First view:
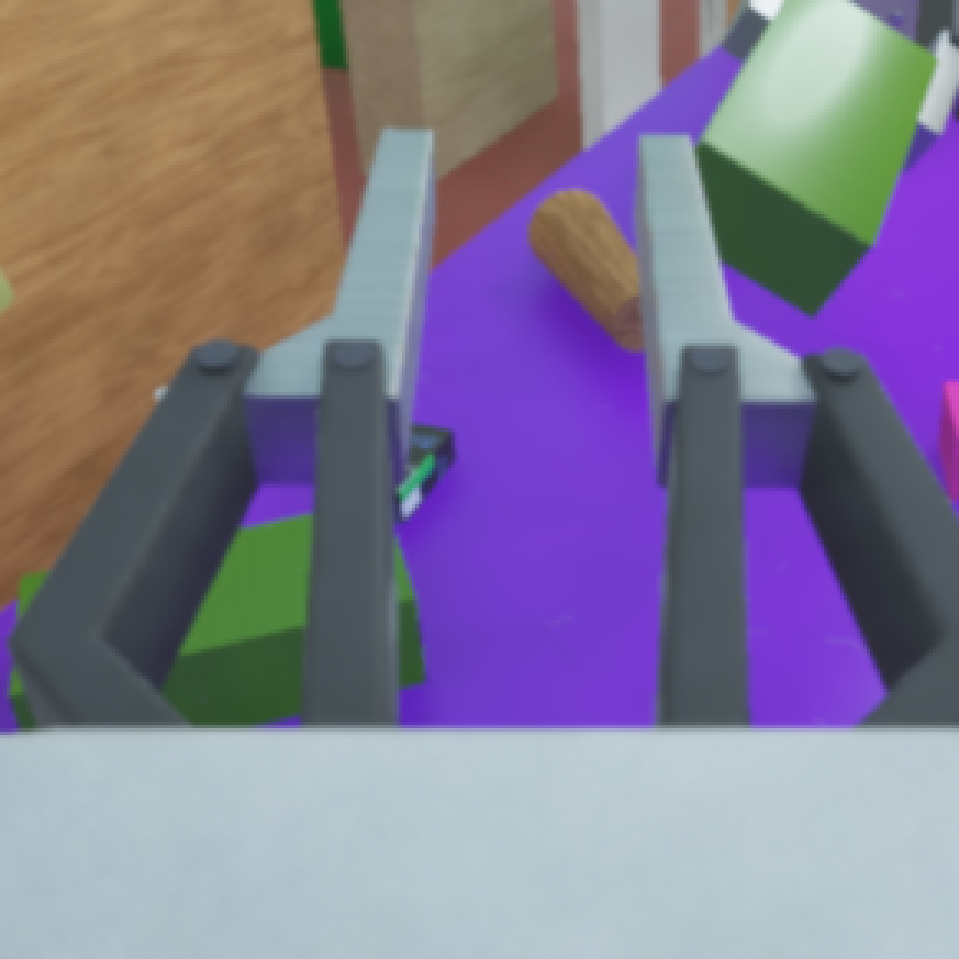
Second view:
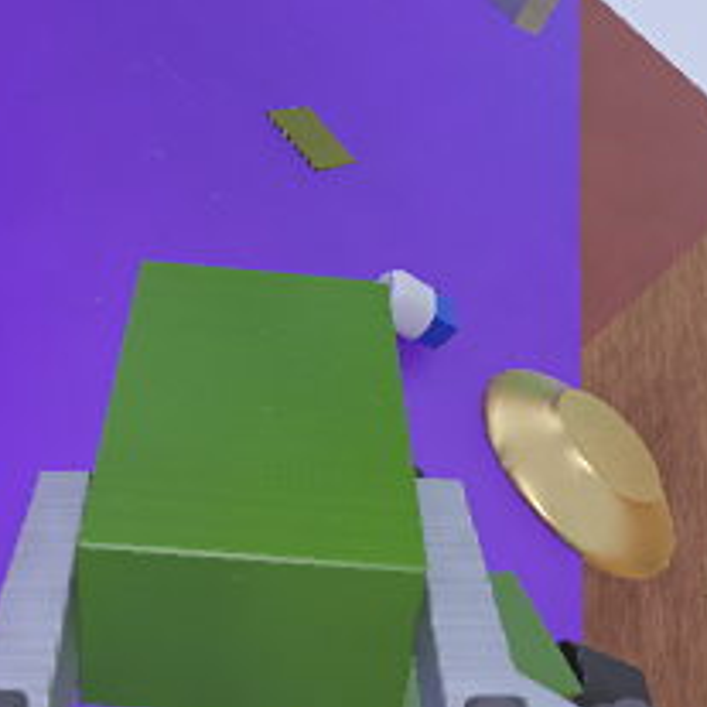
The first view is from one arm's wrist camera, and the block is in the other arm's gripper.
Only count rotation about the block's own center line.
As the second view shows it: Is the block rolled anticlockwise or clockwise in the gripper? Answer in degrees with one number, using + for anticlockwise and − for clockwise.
-3

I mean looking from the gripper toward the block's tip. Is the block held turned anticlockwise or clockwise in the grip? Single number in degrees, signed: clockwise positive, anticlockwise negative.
3

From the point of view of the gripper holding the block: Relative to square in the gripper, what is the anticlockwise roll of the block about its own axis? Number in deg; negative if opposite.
-3

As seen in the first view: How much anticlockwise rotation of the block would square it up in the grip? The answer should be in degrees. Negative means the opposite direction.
-3
